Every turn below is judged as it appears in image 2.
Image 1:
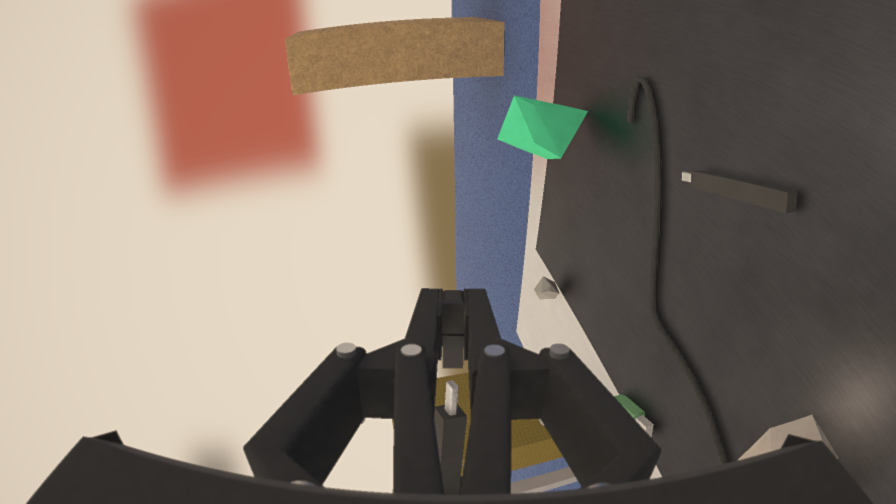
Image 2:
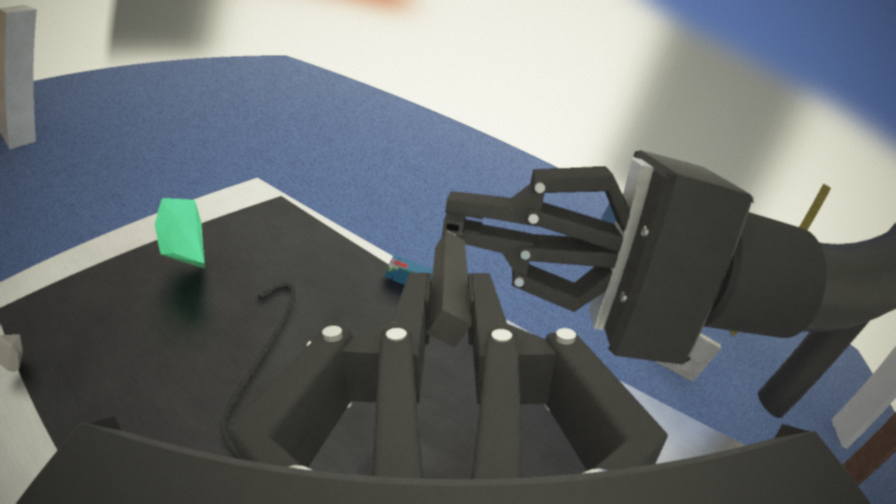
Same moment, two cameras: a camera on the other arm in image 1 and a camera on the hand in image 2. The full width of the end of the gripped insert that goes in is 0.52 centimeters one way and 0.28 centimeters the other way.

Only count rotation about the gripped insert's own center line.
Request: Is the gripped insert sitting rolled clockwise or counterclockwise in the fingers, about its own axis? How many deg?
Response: Clockwise, 30°

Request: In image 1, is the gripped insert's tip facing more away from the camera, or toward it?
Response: Toward
